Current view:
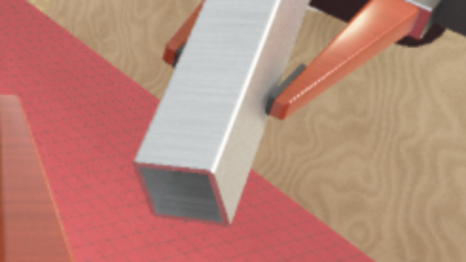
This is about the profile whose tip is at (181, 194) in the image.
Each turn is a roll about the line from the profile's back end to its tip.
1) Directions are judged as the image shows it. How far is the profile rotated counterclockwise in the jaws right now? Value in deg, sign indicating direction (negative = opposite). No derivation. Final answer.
20
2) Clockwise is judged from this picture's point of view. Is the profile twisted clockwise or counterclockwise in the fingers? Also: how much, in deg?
20° counterclockwise
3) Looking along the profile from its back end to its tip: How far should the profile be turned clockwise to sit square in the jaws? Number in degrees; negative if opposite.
-20
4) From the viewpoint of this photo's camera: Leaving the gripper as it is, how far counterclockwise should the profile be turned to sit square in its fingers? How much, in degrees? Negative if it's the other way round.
-20
